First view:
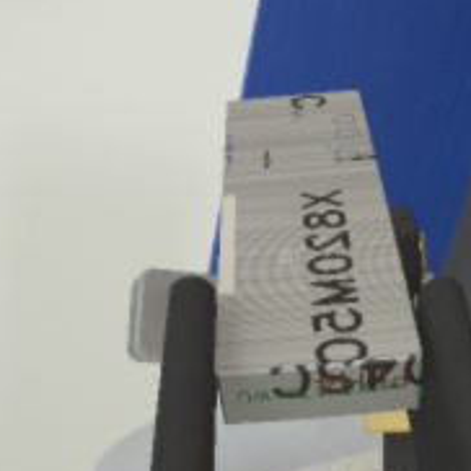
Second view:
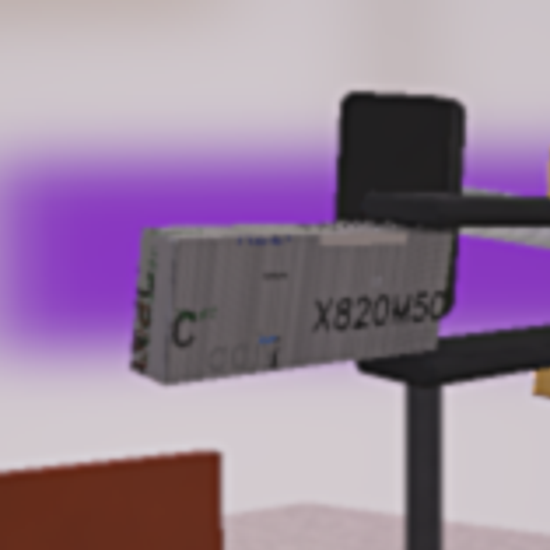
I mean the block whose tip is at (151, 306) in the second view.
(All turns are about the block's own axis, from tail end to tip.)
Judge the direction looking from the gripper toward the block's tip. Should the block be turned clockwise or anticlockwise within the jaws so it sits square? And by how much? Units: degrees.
Clockwise, 7 deg

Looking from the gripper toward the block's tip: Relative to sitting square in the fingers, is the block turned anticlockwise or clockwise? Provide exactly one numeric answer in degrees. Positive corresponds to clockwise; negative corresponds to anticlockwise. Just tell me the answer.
-7

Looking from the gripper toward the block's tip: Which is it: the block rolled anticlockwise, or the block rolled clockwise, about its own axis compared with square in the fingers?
Anticlockwise
